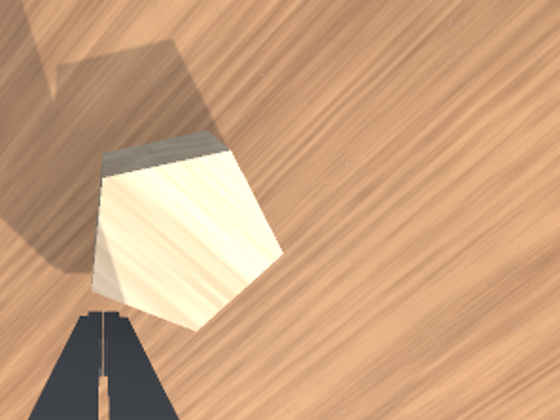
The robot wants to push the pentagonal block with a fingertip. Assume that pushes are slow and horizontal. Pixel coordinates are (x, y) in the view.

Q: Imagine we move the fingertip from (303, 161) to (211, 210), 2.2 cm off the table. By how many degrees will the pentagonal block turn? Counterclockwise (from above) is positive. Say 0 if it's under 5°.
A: 0

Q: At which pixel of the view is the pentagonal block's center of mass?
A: (173, 224)

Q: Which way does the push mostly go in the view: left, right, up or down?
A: left
